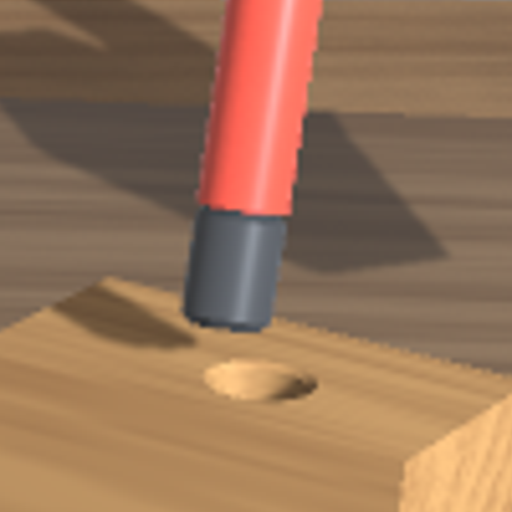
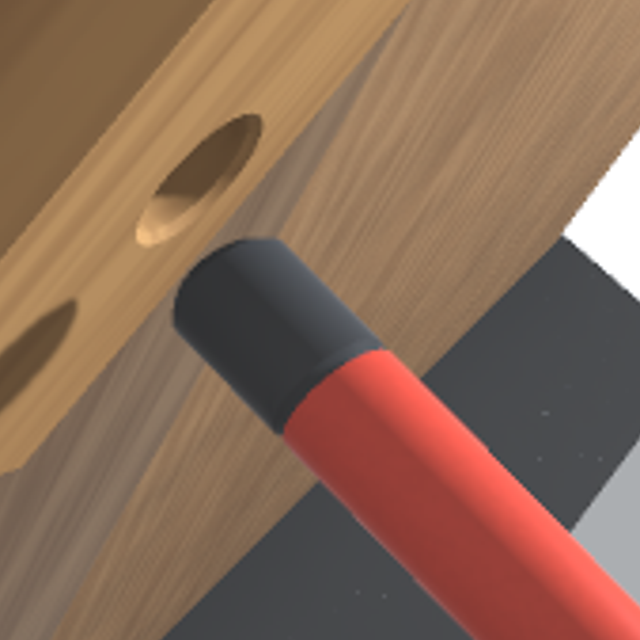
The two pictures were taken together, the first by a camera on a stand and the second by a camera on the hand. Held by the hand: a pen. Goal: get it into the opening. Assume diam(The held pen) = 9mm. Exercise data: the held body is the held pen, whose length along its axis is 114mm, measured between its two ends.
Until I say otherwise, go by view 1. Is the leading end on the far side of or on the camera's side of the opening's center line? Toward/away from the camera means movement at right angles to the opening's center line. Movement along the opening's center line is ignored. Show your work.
View 1: leading end at [224, 327], opening at [260, 380]
View 2: leading end at [221, 277], opening at [201, 180]
Let g be the gap along the axis, d the offset away from view 1's camera, and s the offset to the right in view 1
s ≈ -4.0 mm
In view 1 it looks 4.8 mm out along the axis: 0.94 g + 0.34 d = 4.8
In view 2 it looks 4.1 mm across the axis (down is positive): 0.61 d - 0.79 s = 4.1
Solving: g = 4.5 mm, d = 1.5 mm
Final answer: far side
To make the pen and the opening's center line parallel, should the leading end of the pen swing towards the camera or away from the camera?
away
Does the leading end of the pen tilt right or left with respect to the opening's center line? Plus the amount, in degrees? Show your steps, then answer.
Leading end at [224, 327]
20 mm back along its center line: [255, 118]
If it were straight, that would be at [241, 125]
The difference has a component of 13.1 px right
At about 10.46 px/mm, that's 13.1 / 10.46 = 1.3 mm
Its rear end leans asin(1.3 / 20) = 4° that way, so its leading end points left
Final answer: 4° left
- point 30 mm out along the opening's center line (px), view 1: [289, 75]
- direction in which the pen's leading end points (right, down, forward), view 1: [-0.13, 0.95, 0.29]
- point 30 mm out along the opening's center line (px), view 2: [561, 477]
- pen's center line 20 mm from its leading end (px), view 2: [429, 491]
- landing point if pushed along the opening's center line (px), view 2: [163, 229]
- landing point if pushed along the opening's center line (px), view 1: [220, 372]
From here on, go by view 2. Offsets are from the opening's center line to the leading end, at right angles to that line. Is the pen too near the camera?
No
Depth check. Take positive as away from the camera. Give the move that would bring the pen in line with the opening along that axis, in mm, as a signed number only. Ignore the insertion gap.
-1.4
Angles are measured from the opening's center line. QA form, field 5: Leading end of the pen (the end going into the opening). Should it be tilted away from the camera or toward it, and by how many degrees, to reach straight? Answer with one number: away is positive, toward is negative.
-14°
